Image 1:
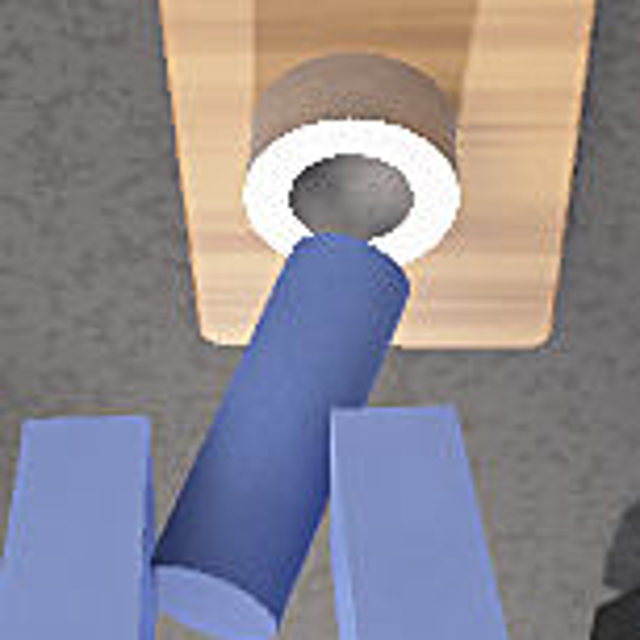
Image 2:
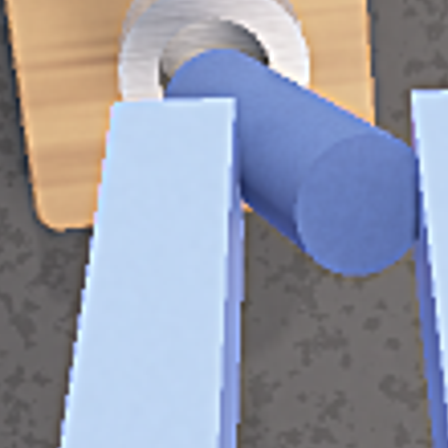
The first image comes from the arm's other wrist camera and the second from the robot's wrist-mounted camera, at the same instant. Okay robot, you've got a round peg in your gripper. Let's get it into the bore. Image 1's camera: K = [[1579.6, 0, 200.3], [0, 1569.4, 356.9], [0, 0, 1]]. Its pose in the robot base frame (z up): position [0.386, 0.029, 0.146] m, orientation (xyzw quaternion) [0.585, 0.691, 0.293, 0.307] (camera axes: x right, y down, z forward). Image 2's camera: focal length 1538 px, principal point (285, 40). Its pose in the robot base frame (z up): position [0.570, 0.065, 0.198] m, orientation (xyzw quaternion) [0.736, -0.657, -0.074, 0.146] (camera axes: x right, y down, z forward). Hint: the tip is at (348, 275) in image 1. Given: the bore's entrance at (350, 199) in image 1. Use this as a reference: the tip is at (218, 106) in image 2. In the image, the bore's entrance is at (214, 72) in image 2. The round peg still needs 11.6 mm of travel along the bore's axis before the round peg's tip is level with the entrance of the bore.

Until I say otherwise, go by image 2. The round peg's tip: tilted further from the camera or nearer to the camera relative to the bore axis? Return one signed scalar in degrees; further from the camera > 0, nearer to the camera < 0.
+5
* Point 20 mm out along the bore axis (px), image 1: (346, 334)
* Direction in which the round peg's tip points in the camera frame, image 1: [0.37, -0.78, 0.51]
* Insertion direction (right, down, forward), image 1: [0.08, -0.76, 0.64]
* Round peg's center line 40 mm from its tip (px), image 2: (358, 200)
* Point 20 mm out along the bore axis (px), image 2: (221, 132)
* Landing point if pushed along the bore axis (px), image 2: (214, 72)
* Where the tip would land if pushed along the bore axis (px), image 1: (350, 199)
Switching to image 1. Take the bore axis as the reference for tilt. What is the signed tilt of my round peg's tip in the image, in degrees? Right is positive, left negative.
17°
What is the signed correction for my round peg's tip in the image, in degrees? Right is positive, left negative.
-17°
